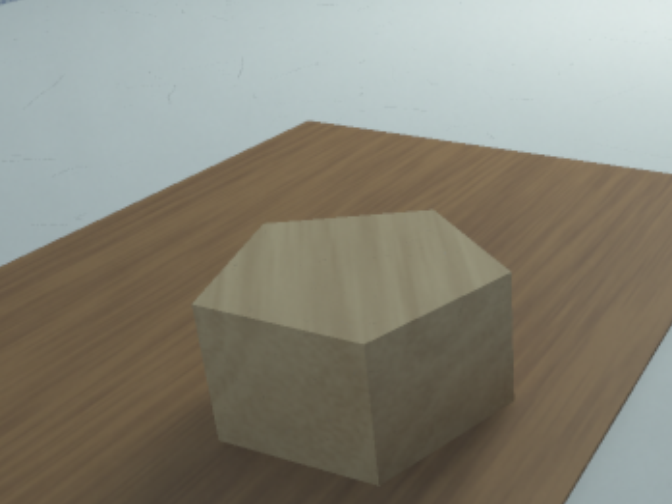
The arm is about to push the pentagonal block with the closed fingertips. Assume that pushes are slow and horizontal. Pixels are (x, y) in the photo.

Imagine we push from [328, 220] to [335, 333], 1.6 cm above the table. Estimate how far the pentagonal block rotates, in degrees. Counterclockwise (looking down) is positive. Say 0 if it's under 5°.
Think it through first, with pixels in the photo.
In the photo, it goes mostly down.
The center of mass is at [362, 332]. Projected to the push's height, it's at [363, 340].
The push's line passes left of the center of mass.
Pushing down, left of the center of mass, turns it counterclockwise.
Answer: 23
